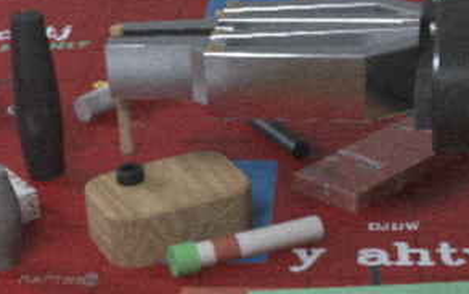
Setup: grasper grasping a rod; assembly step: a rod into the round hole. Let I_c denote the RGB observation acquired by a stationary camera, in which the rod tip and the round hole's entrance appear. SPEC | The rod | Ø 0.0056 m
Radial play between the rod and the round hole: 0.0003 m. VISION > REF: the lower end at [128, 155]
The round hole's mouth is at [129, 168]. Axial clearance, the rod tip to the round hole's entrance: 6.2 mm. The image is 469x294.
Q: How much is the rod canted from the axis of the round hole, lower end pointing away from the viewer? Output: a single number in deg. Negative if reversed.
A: 0.0
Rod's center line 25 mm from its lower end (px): [123, 100]
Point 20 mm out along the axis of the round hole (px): [125, 125]
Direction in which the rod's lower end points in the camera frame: [0.12, 0.88, 0.46]
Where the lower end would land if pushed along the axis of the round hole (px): [130, 168]
